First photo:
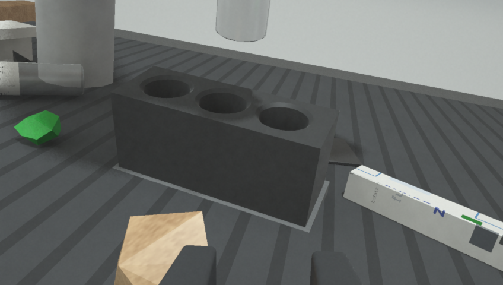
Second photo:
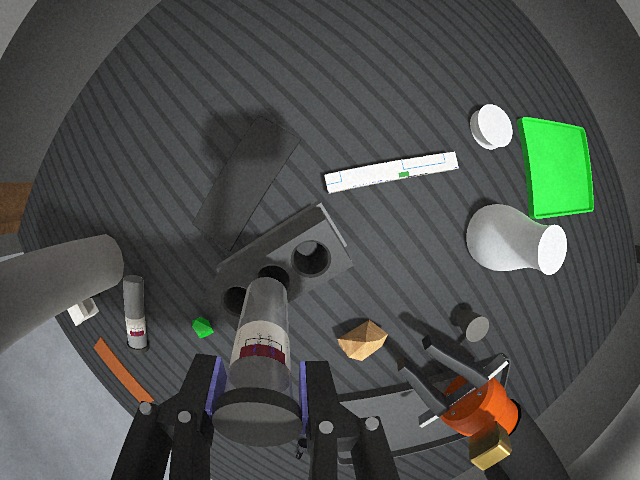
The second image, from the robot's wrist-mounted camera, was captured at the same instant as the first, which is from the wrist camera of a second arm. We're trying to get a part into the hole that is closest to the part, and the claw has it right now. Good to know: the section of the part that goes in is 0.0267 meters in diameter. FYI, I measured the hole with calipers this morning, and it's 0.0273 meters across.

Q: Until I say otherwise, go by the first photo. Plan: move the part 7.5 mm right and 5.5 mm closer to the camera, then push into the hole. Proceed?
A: Not yet. That move goes the wrong way. Swing the part's tail end 3° farther from the camera, pivoting on its tip. Shift the part 7.5 mm left and 5.5 mm closer to the camera. Then push it straight in.
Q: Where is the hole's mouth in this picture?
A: (223, 100)
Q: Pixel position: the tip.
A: (240, 33)
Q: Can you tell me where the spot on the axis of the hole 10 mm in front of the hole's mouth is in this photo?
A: (223, 83)
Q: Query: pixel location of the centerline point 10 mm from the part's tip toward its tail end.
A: (242, 14)
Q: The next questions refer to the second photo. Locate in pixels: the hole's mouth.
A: (272, 282)
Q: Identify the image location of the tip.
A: (266, 294)
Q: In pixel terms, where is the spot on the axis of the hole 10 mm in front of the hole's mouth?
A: (271, 287)
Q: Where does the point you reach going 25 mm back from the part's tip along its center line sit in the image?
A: (264, 316)
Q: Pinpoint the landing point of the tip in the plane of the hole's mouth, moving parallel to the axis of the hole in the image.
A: (271, 271)
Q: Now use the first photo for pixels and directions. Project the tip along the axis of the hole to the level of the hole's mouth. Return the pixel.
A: (236, 96)
